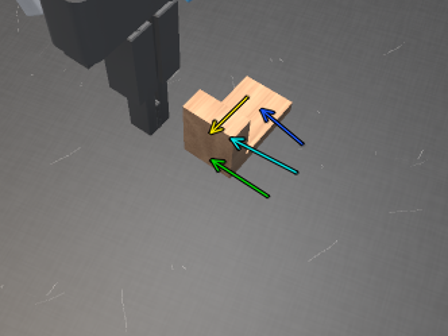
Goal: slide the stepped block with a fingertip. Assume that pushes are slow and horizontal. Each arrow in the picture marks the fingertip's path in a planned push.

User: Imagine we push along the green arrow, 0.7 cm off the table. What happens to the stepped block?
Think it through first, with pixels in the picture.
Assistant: The push goes from (267, 196) to (212, 160).
In the picture, it goes mostly left.
The center of mass is at (227, 128). Projected to the push's height, it's at (227, 136).
The push's line passes below the center of mass.
Pushing left, below the center of mass, turns it clockwise.
Answer: It slides, and turns clockwise by about 20° (seen from above).
